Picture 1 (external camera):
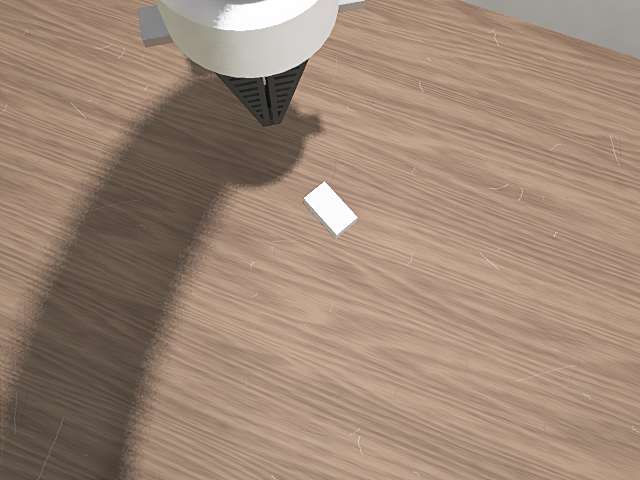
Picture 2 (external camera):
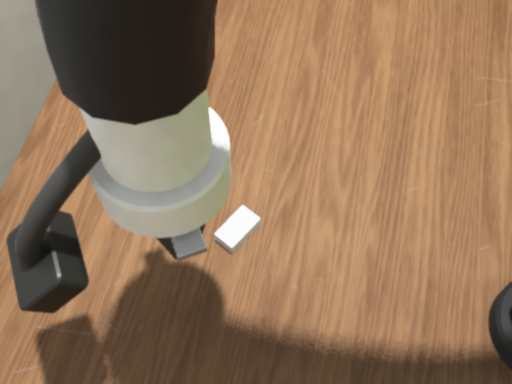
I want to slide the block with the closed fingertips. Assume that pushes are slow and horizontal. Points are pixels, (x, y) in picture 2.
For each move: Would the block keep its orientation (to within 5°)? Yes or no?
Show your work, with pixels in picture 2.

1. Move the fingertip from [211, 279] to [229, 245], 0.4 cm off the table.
Center of mass: [237, 229]
The line of the push goes through the center of mass.
That leaves almost no lever to turn it.
Answer: Yes
